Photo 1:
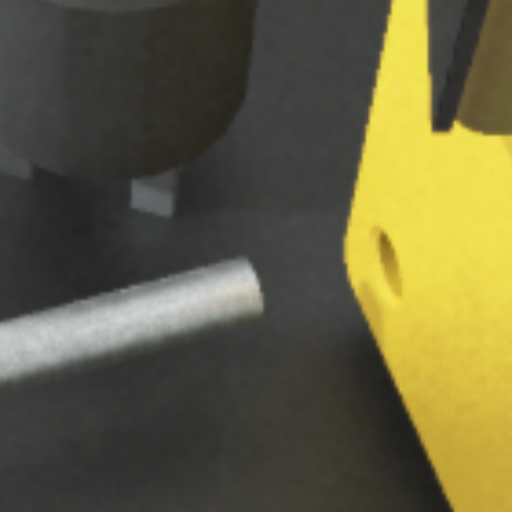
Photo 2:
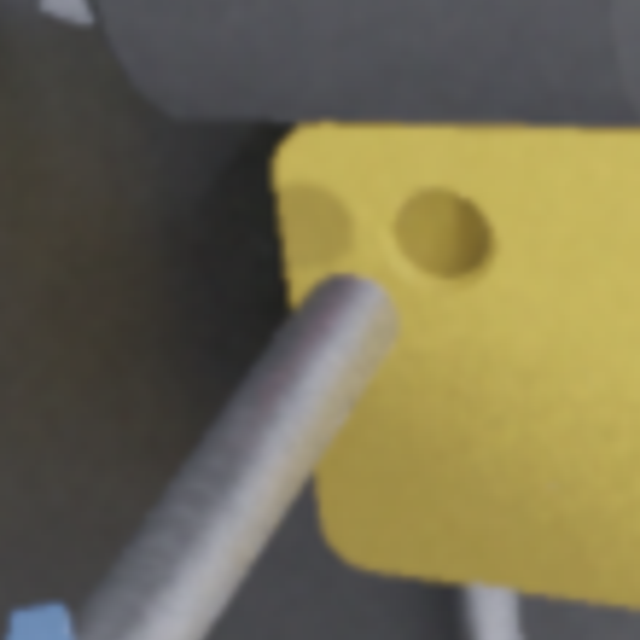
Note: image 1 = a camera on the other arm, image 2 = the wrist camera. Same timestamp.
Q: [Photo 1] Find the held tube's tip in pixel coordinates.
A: (251, 290)

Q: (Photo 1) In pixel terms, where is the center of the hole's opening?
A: (385, 266)

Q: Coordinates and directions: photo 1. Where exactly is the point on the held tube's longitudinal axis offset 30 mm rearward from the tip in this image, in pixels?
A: (41, 347)

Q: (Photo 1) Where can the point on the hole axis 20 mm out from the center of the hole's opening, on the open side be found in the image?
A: (248, 304)

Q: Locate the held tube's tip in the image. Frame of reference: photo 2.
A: (350, 317)

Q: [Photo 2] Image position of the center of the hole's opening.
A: (437, 240)

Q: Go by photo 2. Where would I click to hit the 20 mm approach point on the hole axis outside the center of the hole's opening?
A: (362, 353)

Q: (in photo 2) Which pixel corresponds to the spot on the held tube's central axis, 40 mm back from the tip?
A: (168, 584)

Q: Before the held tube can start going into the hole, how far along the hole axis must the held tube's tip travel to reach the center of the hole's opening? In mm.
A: 18.5 mm

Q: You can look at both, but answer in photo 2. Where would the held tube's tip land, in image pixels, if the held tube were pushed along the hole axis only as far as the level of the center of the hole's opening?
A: (421, 214)

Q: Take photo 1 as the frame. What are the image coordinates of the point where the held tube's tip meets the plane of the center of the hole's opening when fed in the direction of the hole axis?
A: (376, 255)

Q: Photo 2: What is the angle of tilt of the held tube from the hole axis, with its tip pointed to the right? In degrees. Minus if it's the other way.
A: 0

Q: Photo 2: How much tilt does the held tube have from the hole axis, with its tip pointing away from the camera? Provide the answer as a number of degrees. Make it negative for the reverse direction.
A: 0

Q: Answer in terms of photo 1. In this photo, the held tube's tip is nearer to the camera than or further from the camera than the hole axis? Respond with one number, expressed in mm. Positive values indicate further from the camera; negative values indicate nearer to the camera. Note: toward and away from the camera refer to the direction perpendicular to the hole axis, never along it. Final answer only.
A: +2.6

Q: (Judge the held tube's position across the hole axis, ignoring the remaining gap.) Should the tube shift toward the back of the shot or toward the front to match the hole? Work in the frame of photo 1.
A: Toward the front
